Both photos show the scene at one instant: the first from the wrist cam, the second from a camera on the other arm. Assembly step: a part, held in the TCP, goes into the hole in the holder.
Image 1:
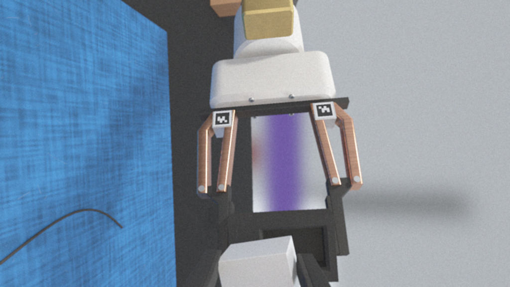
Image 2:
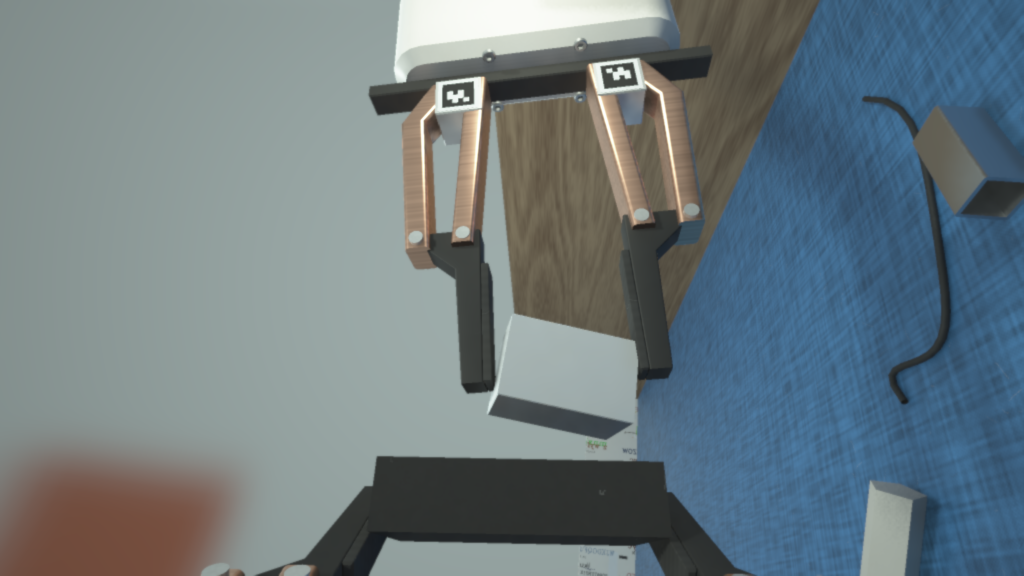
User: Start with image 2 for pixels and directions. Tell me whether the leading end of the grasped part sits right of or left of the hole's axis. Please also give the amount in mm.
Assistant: 17.8 mm right
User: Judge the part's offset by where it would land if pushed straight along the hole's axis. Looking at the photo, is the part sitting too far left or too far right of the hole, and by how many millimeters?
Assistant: Too far right, 17.8 mm
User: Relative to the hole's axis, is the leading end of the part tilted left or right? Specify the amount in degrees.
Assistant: 8.8 degrees left
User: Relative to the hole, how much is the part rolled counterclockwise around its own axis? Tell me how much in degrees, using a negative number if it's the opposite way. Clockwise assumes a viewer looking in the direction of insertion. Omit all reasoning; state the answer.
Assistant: 8.8
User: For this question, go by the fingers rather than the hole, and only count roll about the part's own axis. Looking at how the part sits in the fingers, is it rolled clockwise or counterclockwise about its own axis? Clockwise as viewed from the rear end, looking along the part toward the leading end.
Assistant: counterclockwise
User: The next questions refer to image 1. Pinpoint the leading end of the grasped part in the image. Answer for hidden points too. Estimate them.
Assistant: x=264, y=259
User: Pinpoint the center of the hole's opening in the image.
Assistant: x=294, y=249
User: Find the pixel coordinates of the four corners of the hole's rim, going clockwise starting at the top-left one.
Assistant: x=262, y=231, x=323, y=228, x=326, y=268, x=265, y=270
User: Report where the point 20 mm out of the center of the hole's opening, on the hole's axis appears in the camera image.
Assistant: x=296, y=264
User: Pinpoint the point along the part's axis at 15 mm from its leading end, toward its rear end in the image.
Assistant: x=259, y=272
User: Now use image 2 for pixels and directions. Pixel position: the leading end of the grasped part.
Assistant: x=556, y=419
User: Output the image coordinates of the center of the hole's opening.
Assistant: x=490, y=472
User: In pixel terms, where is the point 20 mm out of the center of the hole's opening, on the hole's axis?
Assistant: x=492, y=398
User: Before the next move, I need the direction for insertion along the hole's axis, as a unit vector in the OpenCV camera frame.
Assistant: [-0.02, 0.88, -0.48]
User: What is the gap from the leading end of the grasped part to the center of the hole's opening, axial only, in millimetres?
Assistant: 14.4
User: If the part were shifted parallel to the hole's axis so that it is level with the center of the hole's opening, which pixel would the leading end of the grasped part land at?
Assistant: x=557, y=473
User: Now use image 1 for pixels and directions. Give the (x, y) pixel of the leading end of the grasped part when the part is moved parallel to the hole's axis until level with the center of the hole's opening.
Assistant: x=265, y=249
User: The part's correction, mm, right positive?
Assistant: 17.8 mm
